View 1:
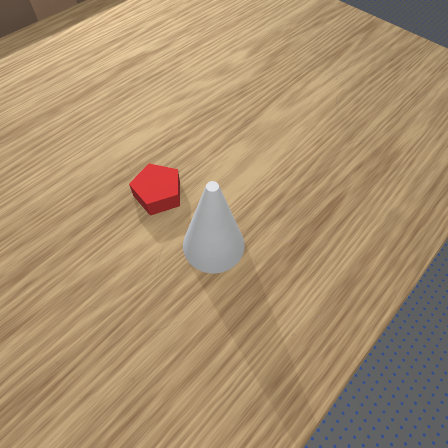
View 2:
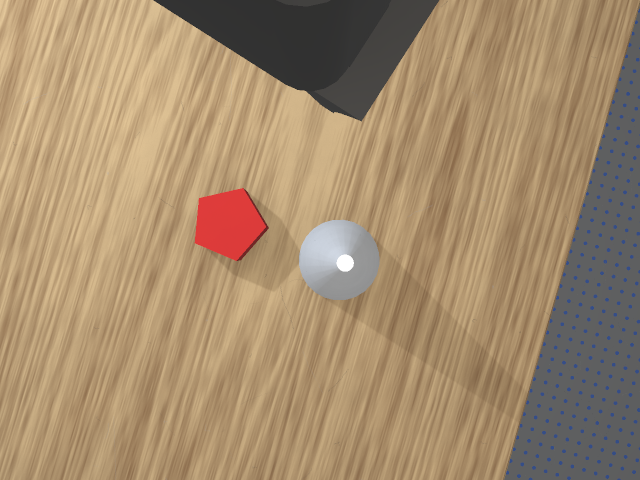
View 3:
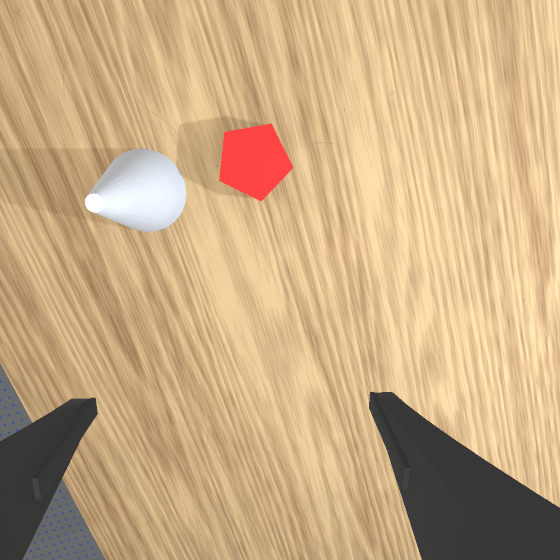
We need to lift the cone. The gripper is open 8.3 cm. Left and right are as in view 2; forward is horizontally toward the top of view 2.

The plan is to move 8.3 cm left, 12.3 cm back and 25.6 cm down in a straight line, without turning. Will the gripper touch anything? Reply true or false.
true
